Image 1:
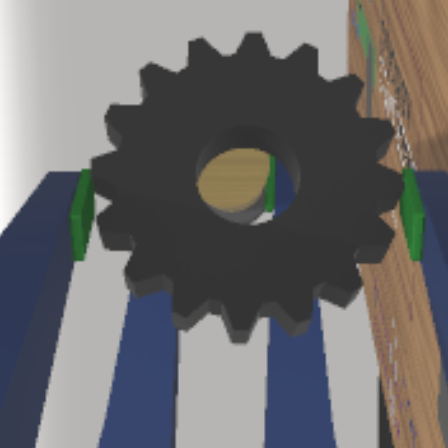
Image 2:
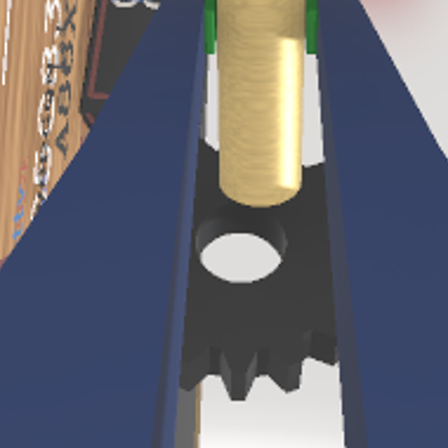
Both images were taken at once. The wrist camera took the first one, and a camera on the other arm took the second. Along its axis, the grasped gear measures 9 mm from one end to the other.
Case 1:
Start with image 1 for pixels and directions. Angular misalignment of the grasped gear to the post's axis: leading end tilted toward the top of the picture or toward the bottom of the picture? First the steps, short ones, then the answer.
Leading end at [245, 194]
10 mm back along its center line: [248, 172]
If it were straight, that would be at [245, 192]
The difference has a component of 20.9 px toward the top of the picture
At about 7.1 px/mm, that's 20.9 / 7.1 = 2.9 mm
Its rear end leans asin(2.9 / 10) = 17° that way, so its leading end points toward the bottom of the picture
Answer: down

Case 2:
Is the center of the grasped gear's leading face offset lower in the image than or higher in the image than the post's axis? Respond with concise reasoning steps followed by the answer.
Leading end at [245, 194], post at [226, 164]
Gap along the axis ≈ 8.7 mm
Pushed straight on, it lands at [245, 196]
Its miss has a component of 31.9 px toward the bottom of the picture
Scale that way ≈ 6.38 px/mm
Offset = 31.9 / 6.38 = 5.0 mm
Answer: lower

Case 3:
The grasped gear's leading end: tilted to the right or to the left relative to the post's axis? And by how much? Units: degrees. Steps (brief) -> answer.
Leading end at [245, 194]
10 mm back along its center line: [248, 172]
If it were straight, that would be at [245, 192]
The difference has a component of 3.0 px to the right
At about 7.06 px/mm, that's 3.0 / 7.06 = 0.4 mm
Its rear end leans asin(0.4 / 10) = 2° that way, so its leading end points to the left
Answer: 2° left
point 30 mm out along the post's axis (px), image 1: [222, 152]
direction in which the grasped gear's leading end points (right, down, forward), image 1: [-0.04, 0.34, 0.94]
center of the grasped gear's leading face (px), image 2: [240, 241]
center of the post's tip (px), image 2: [260, 180]
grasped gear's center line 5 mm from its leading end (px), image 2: [240, 257]
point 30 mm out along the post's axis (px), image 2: [259, 317]
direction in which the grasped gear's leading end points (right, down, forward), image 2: [0.03, -0.73, -0.68]
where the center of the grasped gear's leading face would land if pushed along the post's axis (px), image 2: [240, 198]

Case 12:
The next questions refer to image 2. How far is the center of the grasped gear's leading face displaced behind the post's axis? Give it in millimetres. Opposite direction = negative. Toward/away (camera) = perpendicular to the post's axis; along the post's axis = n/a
-4.8
